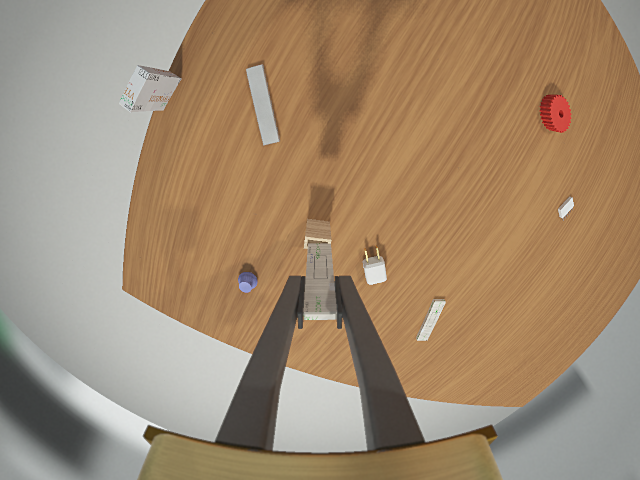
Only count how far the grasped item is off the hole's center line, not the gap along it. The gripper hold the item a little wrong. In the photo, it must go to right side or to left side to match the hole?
Left side

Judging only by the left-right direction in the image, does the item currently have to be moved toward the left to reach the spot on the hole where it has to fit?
Yes

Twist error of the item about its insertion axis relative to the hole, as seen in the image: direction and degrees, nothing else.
counterclockwise 8°

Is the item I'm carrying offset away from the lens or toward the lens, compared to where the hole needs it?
It's offset toward the lens.
